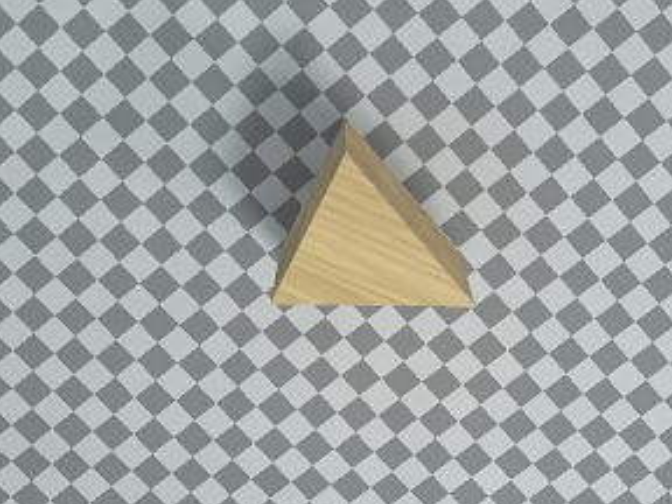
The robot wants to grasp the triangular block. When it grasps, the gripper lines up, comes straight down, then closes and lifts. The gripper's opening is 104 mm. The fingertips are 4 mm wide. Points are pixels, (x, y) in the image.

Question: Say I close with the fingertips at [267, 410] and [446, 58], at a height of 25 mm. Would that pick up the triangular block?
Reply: Yes
